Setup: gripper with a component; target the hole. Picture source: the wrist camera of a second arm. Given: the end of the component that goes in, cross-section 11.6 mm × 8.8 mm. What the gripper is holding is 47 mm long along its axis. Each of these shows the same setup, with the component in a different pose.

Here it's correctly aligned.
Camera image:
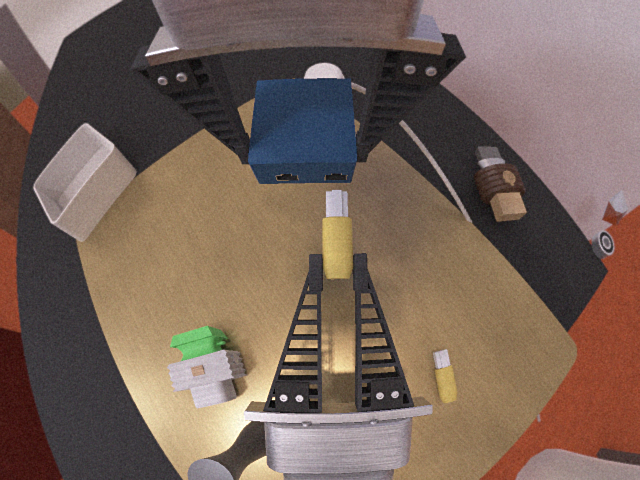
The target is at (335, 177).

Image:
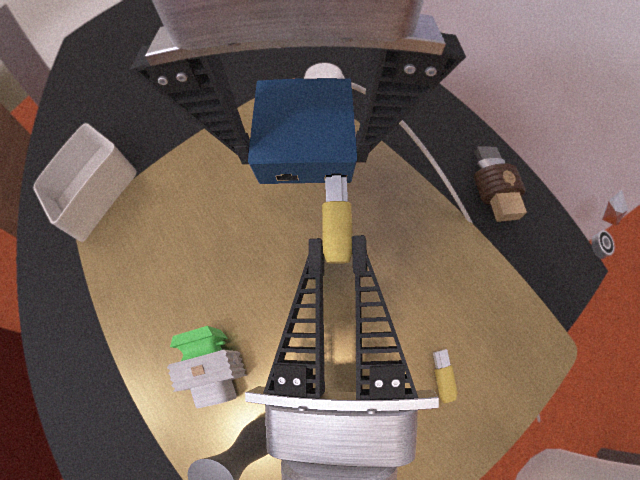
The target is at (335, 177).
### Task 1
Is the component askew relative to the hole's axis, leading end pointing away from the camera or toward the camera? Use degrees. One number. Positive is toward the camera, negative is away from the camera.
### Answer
0

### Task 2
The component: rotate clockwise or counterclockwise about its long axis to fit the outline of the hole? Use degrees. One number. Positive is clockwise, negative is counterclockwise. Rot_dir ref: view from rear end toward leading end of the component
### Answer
0

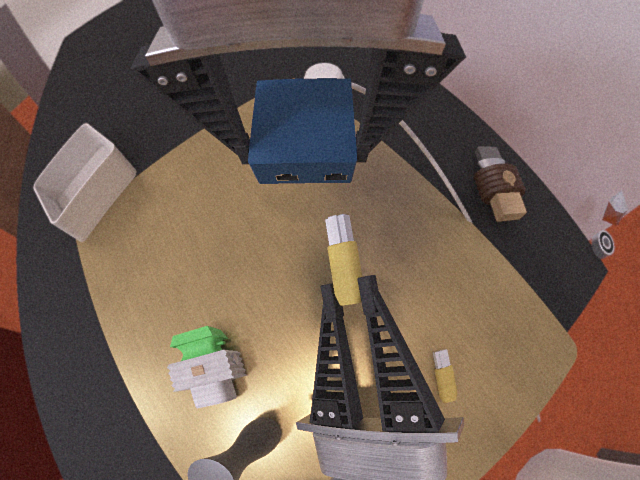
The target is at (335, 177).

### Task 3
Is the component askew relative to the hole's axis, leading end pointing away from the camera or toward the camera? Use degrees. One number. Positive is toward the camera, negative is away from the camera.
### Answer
3

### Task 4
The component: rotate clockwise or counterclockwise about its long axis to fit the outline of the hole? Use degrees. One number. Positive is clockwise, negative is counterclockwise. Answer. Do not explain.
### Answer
36

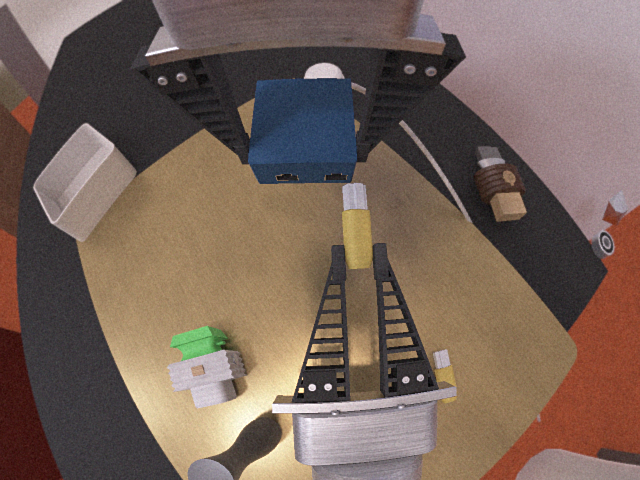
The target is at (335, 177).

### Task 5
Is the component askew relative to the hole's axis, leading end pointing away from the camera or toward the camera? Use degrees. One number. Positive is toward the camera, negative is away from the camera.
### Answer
6

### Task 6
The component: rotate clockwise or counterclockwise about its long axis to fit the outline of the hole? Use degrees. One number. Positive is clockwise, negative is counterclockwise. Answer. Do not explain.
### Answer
-25

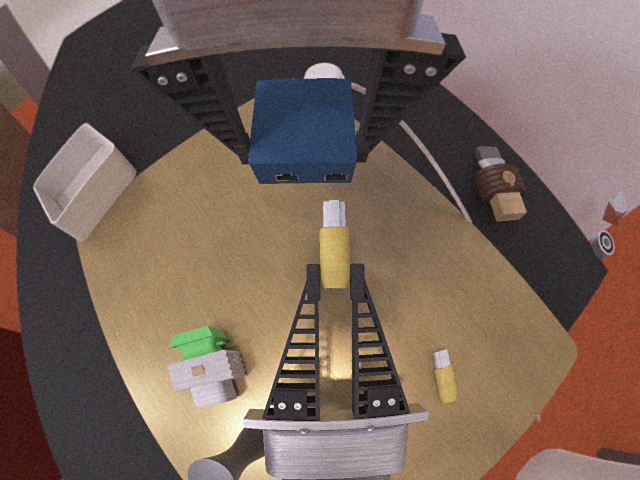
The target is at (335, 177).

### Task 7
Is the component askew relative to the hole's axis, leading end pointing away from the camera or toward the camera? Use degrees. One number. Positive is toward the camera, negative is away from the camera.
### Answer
0

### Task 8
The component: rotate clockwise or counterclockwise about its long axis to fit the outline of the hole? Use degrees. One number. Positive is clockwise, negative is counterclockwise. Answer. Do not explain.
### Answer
-1

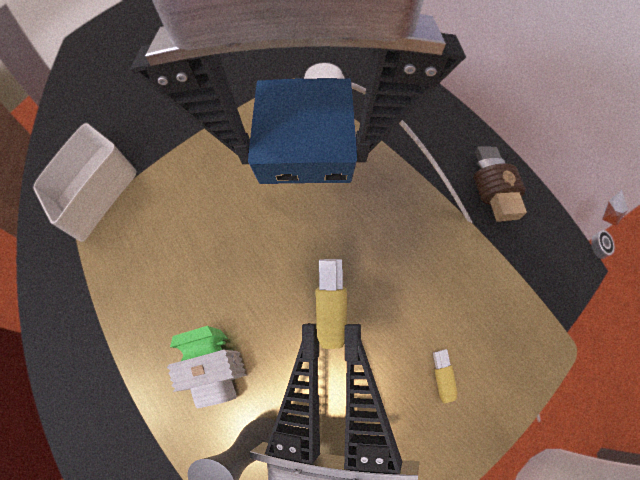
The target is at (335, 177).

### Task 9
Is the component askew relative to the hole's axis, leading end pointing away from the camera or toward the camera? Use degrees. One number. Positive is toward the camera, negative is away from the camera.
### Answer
14

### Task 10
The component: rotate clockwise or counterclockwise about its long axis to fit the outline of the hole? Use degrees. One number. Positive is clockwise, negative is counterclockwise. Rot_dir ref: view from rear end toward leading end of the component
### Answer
1

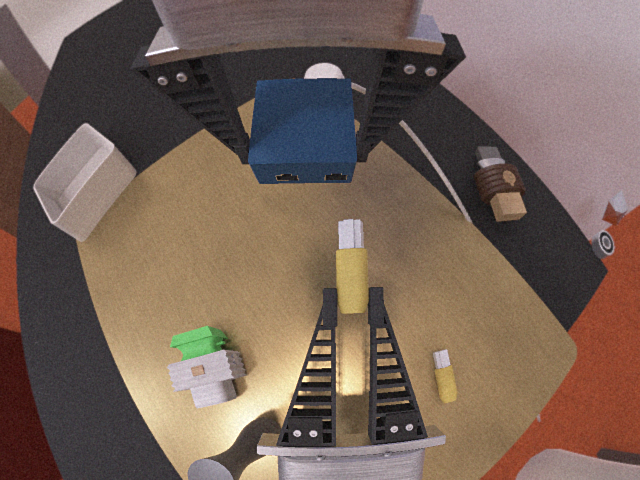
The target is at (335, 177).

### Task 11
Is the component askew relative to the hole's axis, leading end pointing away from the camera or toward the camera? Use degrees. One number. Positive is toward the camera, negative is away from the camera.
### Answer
0

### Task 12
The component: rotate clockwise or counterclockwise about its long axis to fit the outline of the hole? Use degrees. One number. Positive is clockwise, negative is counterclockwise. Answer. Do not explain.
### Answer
20

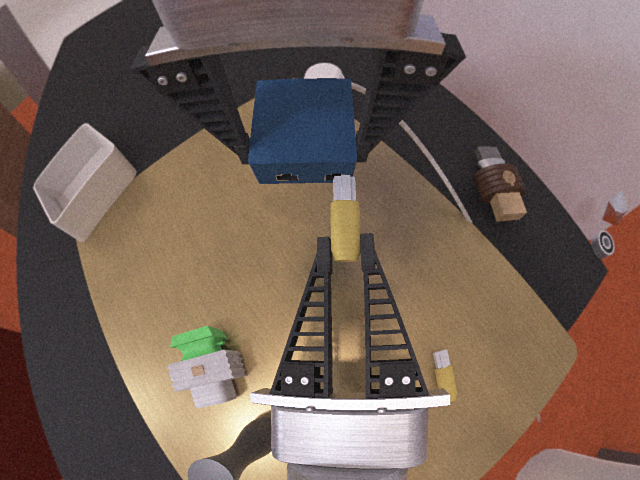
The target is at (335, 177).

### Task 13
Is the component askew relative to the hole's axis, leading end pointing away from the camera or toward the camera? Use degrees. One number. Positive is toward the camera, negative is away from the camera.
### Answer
0

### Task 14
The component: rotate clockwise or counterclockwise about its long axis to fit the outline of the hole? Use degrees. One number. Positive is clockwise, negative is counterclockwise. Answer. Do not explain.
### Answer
-7
